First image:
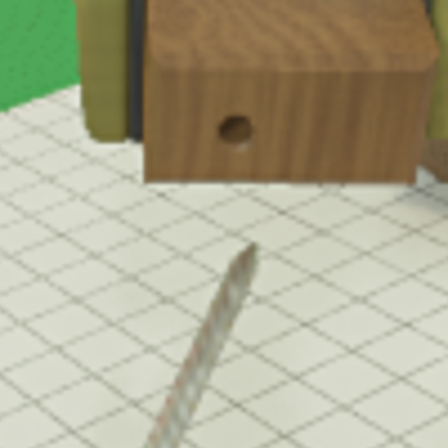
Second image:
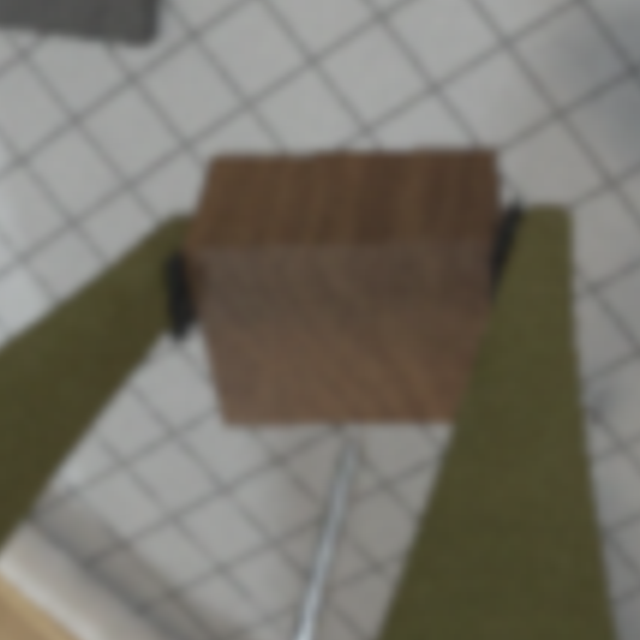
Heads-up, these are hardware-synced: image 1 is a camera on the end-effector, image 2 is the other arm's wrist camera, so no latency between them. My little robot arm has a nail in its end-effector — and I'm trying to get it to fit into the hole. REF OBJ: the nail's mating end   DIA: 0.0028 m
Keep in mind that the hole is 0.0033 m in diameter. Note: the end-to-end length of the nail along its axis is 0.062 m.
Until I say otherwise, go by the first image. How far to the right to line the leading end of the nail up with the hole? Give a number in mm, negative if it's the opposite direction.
0
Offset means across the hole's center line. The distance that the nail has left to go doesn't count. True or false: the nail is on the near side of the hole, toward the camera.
False
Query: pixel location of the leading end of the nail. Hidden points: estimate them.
(254, 243)
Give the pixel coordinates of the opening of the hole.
(236, 132)
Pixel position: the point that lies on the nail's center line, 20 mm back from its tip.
(197, 367)
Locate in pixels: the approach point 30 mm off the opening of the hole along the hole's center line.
(259, 317)
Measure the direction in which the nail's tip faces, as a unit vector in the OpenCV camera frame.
[0.34, -0.65, 0.68]
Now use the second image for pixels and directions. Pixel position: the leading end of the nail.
(359, 425)
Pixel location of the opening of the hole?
(324, 379)
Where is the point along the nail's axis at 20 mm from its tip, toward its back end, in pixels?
(326, 549)
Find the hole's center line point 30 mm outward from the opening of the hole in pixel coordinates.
(364, 583)
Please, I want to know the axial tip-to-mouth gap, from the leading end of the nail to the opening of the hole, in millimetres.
11 mm
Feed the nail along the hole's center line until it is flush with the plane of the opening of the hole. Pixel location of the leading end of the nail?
(344, 344)
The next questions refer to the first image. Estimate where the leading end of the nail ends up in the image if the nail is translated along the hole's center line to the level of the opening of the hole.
(246, 179)
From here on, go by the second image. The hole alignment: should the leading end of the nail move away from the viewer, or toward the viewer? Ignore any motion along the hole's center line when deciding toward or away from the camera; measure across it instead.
toward
